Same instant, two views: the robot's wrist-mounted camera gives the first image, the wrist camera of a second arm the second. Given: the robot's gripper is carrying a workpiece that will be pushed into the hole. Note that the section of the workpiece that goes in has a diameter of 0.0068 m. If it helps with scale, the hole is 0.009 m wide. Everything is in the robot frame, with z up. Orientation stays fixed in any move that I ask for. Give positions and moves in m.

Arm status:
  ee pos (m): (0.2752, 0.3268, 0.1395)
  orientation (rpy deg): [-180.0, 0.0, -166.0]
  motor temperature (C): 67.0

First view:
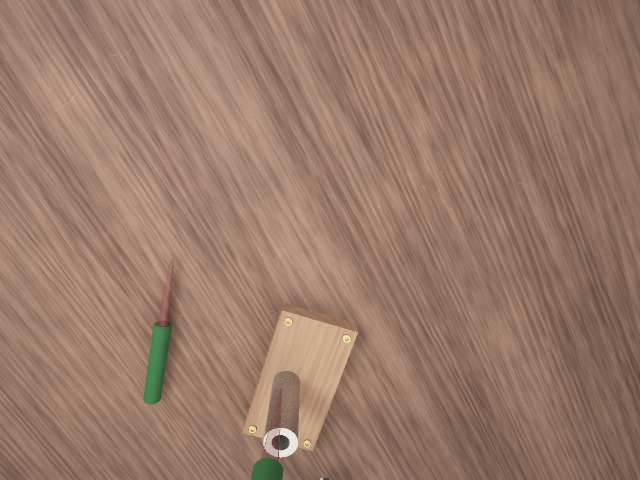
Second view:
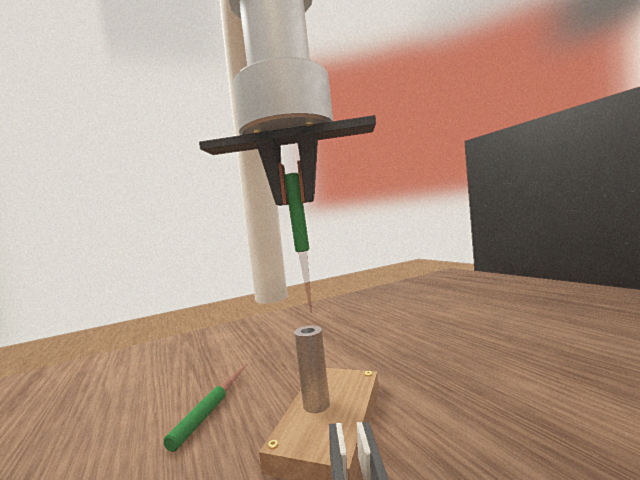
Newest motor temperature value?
67.0 C

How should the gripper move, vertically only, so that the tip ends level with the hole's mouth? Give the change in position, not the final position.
(0.0000, 0.0000, -0.0012)
